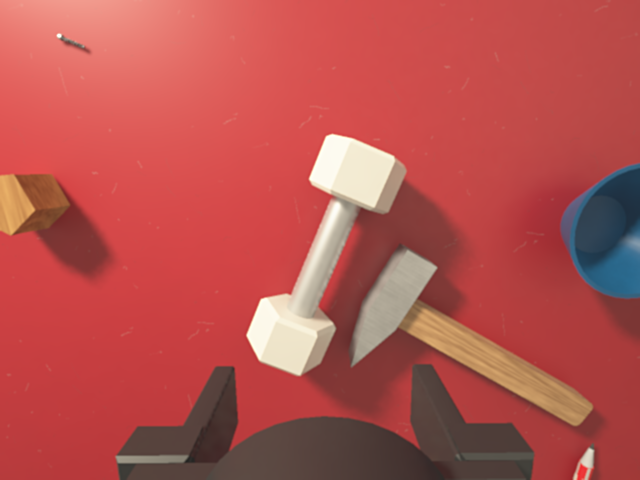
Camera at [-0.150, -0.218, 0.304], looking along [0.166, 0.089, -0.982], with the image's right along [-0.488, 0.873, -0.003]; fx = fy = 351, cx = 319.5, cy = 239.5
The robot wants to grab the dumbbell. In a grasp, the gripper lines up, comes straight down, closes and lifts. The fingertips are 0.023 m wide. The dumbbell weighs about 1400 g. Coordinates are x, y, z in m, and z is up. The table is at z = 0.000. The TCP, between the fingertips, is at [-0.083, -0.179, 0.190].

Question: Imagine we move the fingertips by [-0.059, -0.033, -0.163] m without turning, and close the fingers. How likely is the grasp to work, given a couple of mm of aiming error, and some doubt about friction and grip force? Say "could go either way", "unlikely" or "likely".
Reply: unlikely

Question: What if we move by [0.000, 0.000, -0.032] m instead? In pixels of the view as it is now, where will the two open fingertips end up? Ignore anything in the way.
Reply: [254, 348] and [391, 347]

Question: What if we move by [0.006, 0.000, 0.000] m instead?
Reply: [230, 405] and [401, 404]

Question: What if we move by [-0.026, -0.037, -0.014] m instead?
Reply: [190, 274] and [354, 272]

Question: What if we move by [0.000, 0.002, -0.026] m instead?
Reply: [255, 357] and [397, 356]
